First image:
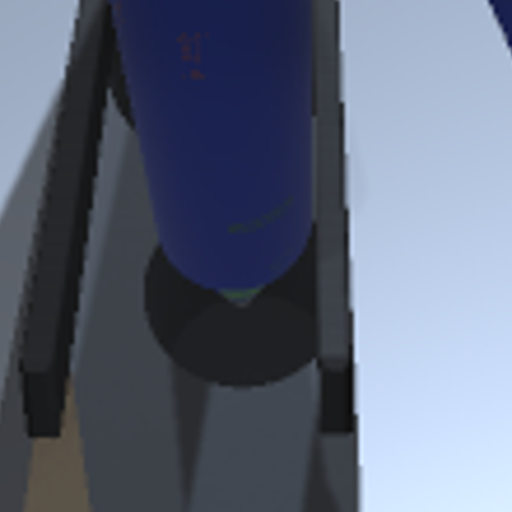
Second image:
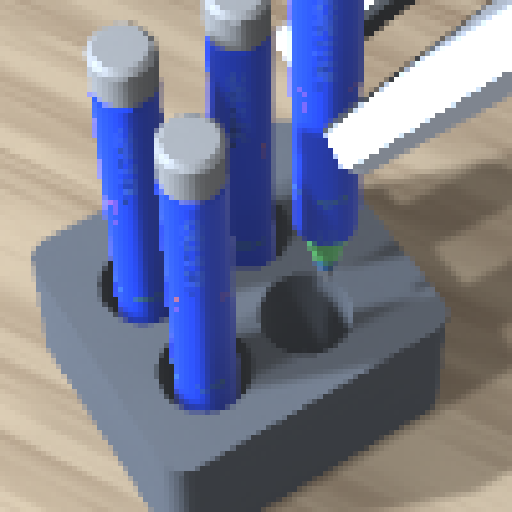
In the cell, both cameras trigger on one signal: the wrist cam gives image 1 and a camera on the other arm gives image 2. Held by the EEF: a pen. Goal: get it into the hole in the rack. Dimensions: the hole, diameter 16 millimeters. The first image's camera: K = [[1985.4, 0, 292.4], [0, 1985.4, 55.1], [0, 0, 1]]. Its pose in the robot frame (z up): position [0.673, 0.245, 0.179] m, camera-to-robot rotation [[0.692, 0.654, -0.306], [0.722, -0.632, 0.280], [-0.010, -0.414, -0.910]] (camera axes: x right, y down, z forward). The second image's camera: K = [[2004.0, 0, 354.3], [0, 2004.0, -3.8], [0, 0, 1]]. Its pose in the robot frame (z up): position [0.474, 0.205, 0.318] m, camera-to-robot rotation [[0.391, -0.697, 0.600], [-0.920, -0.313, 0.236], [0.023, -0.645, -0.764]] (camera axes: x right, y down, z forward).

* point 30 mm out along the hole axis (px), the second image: [307, 212]
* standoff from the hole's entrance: 8.6 mm
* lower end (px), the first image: [242, 301]
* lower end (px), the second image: [326, 277]
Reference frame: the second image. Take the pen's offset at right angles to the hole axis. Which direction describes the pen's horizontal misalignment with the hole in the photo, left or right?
Right
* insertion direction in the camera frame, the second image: [-0.02, 0.64, 0.76]
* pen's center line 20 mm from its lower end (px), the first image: [232, 205]
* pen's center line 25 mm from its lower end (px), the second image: [326, 191]
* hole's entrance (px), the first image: [243, 289]
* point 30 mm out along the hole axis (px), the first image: [228, 149]
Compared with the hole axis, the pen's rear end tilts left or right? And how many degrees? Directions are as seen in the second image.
1° left
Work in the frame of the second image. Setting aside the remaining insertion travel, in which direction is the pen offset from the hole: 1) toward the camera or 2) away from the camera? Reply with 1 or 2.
2
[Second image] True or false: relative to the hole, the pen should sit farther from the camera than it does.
False
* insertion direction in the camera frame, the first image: [0.01, 0.41, 0.91]
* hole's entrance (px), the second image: [306, 313]
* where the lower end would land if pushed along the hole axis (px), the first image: [245, 334]
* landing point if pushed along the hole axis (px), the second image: [326, 305]
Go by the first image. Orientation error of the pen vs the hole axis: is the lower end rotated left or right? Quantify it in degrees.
0°
